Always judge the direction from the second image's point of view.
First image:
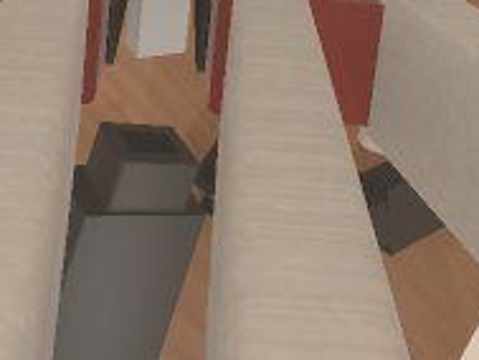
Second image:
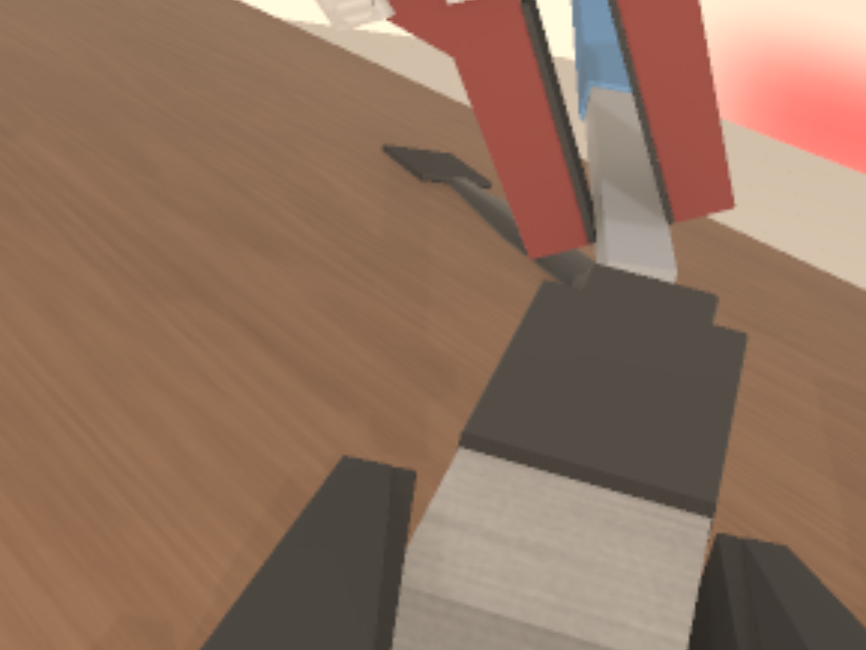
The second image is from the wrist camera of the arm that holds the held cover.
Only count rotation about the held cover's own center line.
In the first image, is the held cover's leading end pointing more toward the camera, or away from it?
toward

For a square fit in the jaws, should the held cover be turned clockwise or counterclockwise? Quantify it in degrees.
clockwise, 5°

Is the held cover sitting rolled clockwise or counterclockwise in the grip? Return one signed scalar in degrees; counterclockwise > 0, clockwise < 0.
5
